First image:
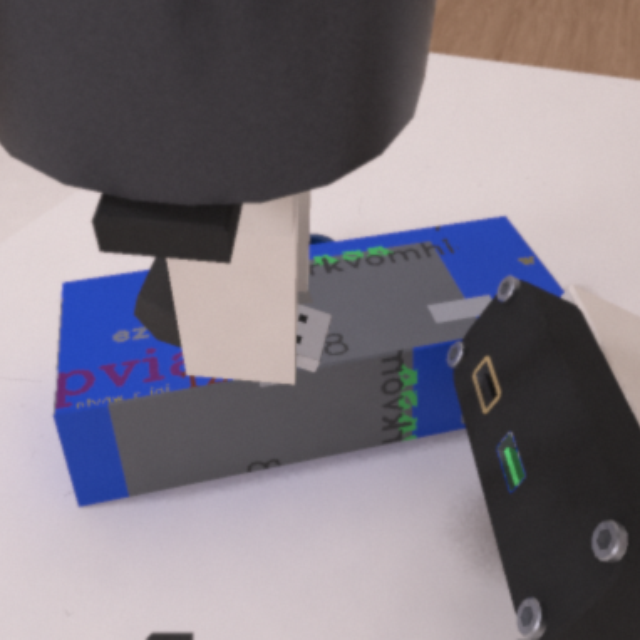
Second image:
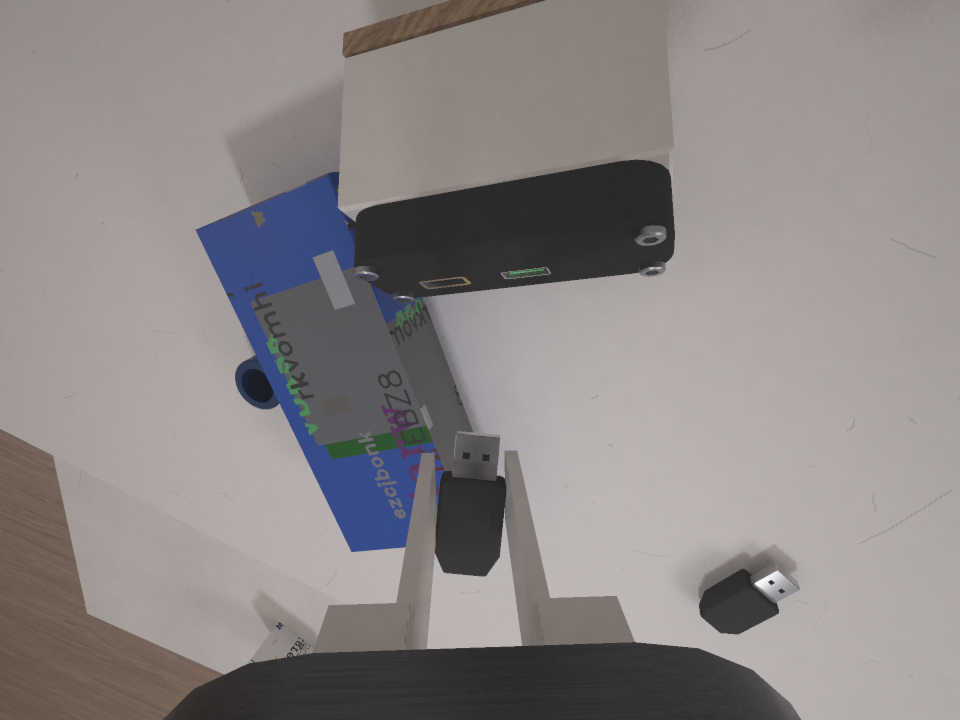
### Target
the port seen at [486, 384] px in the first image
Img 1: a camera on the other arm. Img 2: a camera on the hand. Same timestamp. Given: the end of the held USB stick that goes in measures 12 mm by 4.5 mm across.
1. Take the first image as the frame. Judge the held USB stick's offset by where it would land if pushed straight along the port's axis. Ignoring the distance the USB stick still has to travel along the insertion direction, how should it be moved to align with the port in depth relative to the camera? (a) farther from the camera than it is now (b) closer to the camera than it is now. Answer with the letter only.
a

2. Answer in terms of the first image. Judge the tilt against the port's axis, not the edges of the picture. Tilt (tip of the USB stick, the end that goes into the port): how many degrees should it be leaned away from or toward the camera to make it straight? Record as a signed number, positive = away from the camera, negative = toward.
14°

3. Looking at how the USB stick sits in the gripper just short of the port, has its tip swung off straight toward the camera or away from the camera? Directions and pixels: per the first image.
Its tip has swung 14° toward the camera.

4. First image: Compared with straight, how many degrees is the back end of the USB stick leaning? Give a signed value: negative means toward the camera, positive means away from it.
+14°

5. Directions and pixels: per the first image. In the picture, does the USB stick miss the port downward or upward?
It misses downward in the picture.

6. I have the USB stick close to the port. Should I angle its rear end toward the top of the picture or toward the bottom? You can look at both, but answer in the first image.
Top

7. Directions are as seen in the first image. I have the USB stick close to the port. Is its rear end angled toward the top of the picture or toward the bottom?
Bottom
